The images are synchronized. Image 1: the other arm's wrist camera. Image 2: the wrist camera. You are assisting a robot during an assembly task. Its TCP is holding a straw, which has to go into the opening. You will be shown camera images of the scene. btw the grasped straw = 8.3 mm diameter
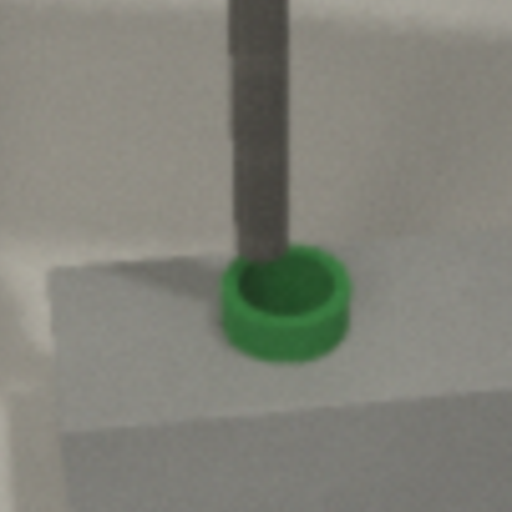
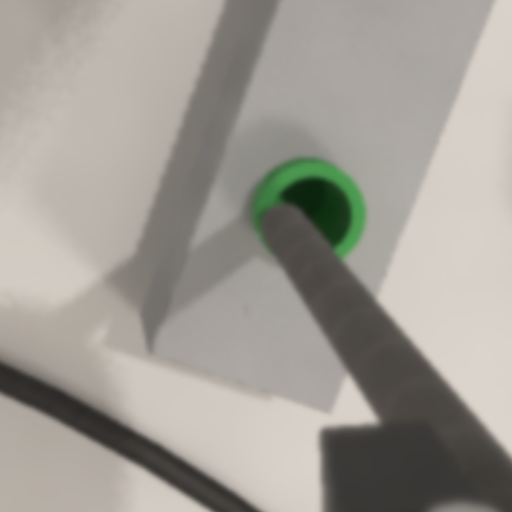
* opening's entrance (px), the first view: [286, 283]
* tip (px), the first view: [262, 245]
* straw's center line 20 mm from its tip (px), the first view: [260, 139]
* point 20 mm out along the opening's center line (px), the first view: [285, 181]
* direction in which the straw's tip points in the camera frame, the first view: [-0.03, 0.75, 0.66]
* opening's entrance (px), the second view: [311, 216]
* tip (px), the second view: [283, 227]
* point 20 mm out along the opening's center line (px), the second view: [331, 236]
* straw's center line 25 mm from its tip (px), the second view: [302, 252]
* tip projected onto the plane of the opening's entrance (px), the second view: [279, 223]
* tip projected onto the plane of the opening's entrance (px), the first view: [262, 264]
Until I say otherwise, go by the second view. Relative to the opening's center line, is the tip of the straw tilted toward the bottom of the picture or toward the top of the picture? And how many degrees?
0°
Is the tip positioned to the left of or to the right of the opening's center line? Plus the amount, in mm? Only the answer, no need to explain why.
5.7 mm left
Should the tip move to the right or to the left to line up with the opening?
right
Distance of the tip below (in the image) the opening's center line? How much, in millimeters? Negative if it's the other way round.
+1.2
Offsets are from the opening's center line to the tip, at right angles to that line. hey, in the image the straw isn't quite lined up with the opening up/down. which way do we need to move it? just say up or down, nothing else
up
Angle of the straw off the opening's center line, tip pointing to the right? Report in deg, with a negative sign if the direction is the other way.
+1
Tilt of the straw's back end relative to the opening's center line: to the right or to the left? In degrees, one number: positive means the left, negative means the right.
+1
